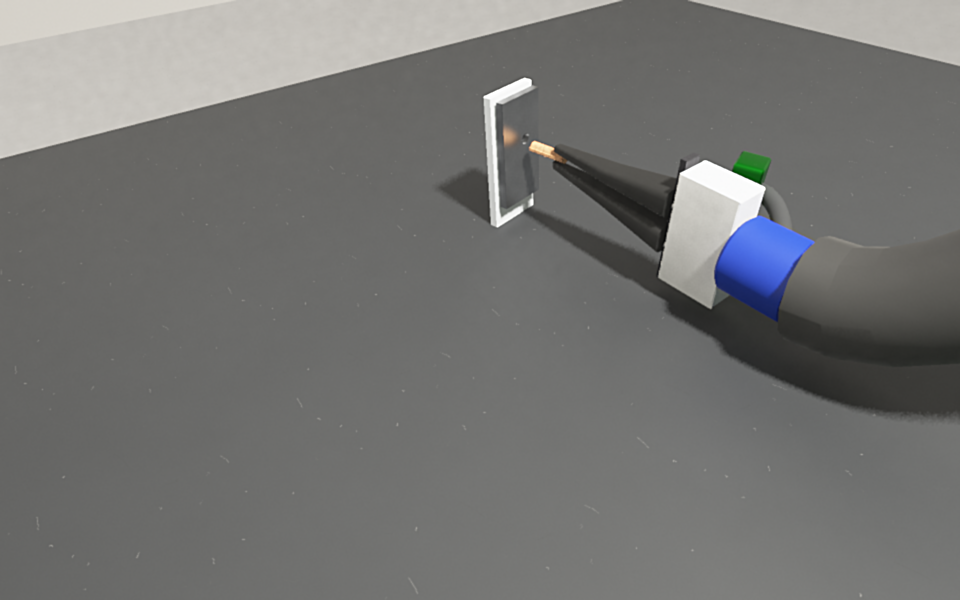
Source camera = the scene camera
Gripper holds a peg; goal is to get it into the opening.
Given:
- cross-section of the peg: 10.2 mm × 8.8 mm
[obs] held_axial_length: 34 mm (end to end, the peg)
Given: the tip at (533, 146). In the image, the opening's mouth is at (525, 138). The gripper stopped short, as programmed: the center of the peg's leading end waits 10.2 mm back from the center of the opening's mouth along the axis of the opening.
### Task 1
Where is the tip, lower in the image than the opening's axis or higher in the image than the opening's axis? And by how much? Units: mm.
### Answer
4.4 mm lower
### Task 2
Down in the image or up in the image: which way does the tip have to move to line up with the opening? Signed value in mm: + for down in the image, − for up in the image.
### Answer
-4.4
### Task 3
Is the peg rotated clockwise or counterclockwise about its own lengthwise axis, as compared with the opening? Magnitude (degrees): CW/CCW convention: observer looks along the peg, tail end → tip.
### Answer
Hard to tell from this view: probably between 19° clockwise and 15° counterclockwise. I'd look again from closer, or from another side.
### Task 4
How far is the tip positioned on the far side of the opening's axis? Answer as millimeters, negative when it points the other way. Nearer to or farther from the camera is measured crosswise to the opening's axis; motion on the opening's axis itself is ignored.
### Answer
0.8
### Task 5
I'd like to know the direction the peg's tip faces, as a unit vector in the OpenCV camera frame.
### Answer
[-0.78, -0.41, 0.48]
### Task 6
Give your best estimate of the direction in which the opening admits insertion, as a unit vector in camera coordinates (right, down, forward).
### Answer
[-0.74, -0.37, 0.56]
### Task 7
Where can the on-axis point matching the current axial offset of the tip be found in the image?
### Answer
(534, 141)
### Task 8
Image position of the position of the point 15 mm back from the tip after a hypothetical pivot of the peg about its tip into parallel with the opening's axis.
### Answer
(547, 150)
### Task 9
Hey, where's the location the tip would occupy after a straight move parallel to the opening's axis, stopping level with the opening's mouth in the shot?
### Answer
(524, 143)
